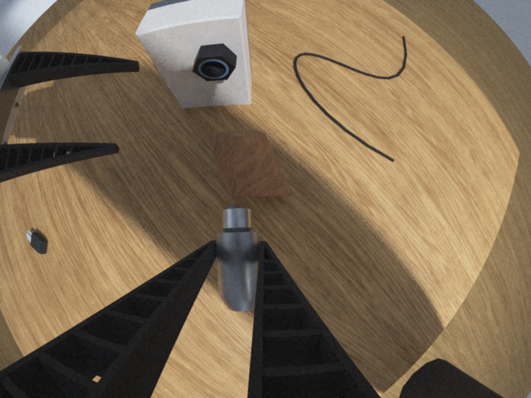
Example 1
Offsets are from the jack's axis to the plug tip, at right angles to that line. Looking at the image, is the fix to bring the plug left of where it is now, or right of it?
The fix is to bring it left.
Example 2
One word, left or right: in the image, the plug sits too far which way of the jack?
right
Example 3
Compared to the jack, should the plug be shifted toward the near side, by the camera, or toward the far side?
Toward the near side, 2.5 mm.
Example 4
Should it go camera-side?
Yes.
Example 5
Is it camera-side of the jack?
No.
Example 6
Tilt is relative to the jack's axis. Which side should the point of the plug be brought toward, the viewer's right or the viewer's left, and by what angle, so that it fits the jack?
The viewer's right, 2°
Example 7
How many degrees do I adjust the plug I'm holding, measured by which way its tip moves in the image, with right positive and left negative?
2°
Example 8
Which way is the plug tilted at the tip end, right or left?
Left
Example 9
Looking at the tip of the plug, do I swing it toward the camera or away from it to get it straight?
Toward
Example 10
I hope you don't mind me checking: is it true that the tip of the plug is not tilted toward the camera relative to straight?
Yes
